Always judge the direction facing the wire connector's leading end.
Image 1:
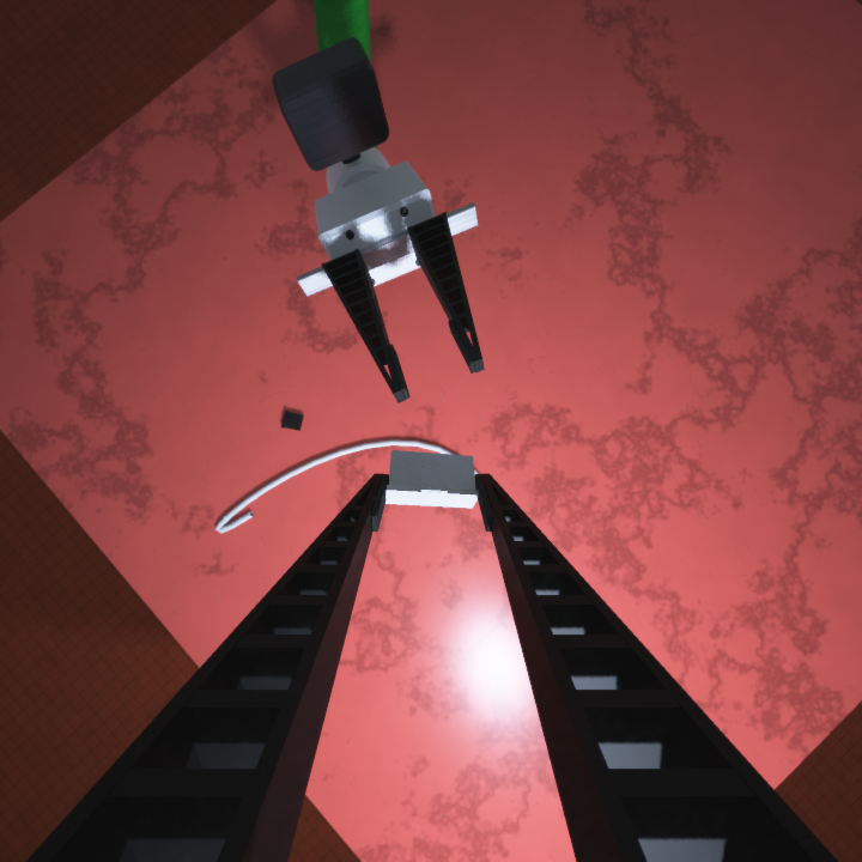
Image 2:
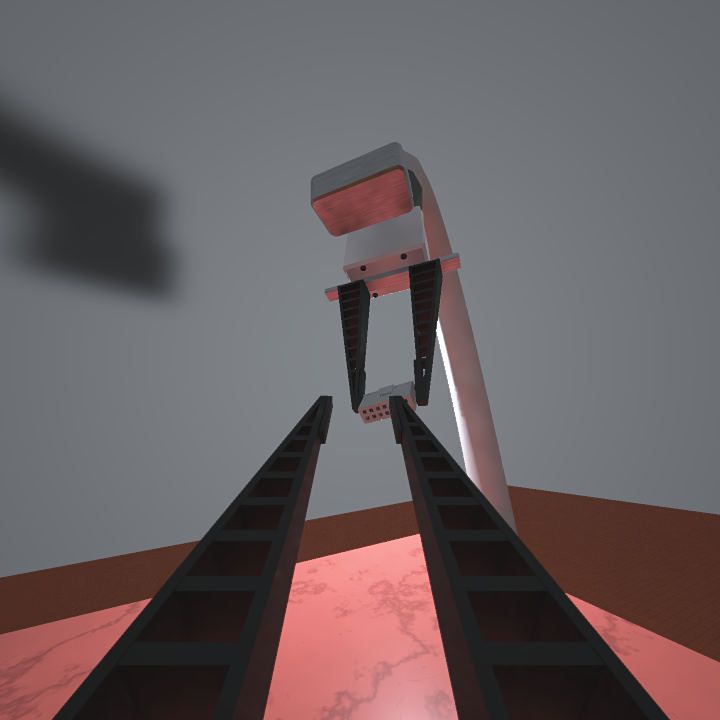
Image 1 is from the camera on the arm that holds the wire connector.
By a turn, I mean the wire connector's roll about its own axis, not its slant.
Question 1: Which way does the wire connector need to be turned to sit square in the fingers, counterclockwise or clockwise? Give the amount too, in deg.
clockwise, 9°

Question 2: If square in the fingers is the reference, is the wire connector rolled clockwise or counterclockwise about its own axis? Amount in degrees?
counterclockwise, 9°
